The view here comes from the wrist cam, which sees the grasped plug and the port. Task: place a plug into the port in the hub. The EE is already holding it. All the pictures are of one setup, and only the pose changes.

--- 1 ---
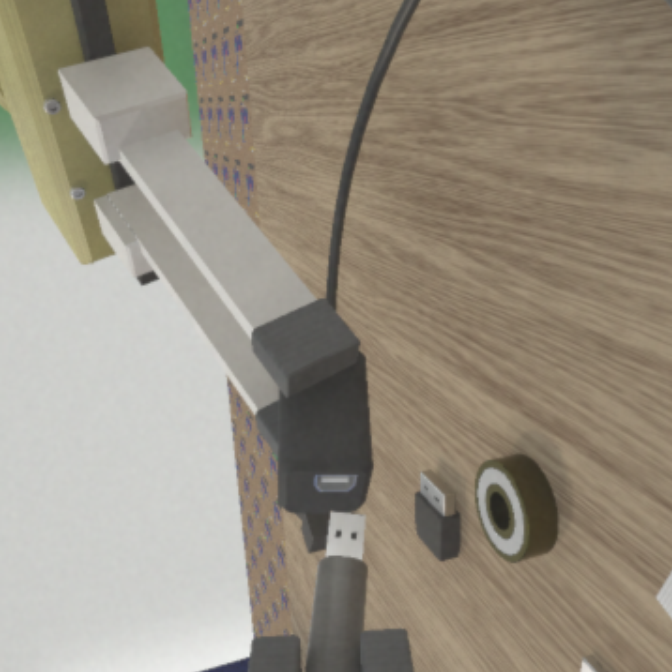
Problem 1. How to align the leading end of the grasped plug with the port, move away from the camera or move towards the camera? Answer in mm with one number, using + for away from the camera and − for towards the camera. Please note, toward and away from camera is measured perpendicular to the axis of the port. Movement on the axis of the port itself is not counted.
-0.4
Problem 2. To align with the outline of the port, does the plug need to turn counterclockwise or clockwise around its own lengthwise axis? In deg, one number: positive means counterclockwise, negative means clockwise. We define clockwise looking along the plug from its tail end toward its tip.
0
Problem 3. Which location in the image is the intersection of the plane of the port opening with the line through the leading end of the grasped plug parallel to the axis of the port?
(345, 483)
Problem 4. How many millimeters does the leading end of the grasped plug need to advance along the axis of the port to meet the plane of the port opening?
9.4 mm

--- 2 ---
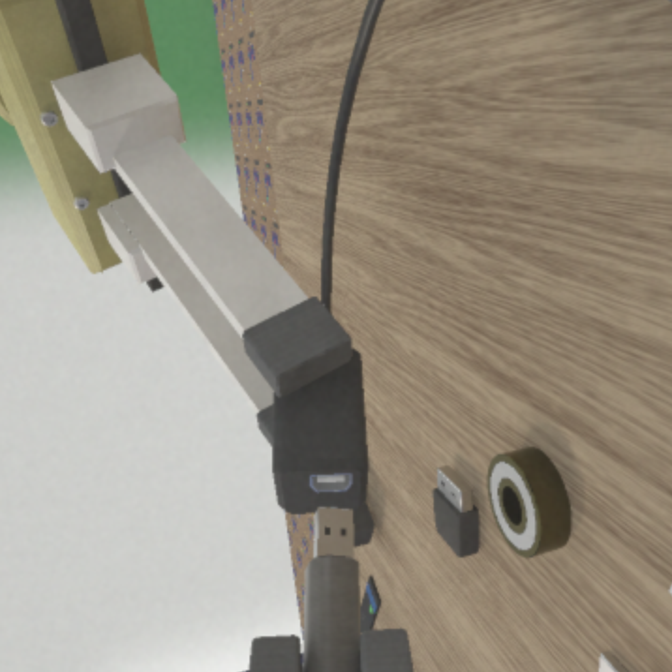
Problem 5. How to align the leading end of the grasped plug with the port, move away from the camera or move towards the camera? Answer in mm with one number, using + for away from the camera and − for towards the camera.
1.5
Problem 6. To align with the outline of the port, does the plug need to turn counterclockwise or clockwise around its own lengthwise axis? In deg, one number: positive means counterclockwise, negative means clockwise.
12
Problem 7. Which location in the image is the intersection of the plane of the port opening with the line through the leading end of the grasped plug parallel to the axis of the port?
(331, 480)
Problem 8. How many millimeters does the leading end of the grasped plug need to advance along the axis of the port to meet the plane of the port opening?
8.6 mm

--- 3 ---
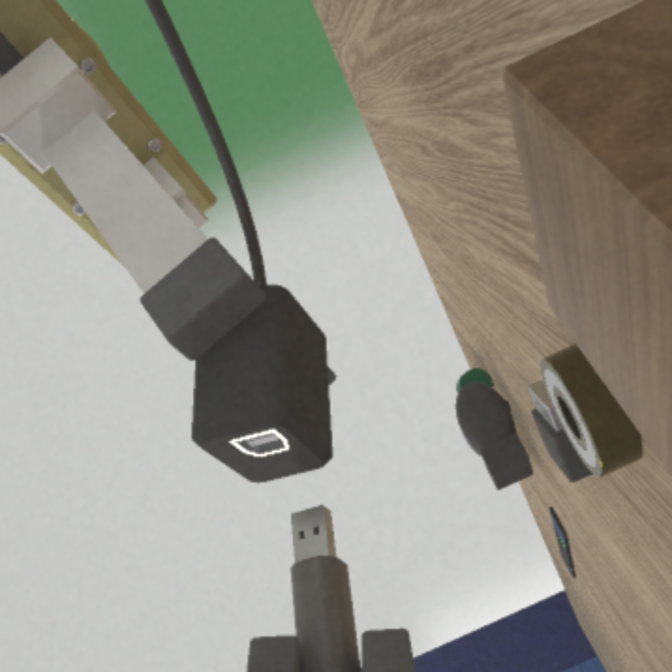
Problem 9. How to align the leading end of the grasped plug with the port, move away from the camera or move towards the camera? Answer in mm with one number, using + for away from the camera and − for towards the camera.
-21.2
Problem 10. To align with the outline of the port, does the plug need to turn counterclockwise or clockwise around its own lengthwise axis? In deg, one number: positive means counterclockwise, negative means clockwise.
0
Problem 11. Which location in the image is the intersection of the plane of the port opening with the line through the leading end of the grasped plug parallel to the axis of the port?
(312, 483)
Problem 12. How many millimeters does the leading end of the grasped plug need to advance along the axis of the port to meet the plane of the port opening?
7.3 mm

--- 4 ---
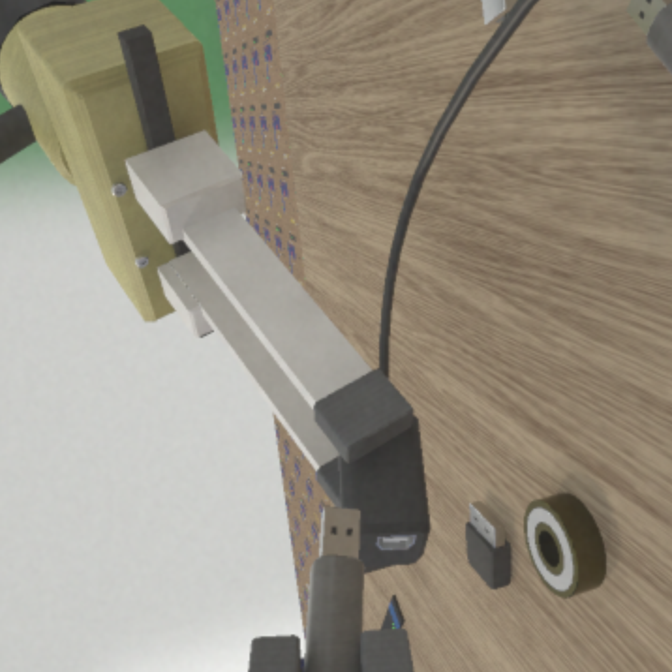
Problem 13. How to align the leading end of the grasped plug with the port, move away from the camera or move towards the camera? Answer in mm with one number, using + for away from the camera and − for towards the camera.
24.9
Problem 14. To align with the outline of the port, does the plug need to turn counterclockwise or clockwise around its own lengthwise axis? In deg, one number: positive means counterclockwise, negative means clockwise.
11
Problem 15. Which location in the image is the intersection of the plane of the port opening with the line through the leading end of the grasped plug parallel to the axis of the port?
(339, 506)
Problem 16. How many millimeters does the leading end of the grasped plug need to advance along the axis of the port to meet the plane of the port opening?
1.7 mm
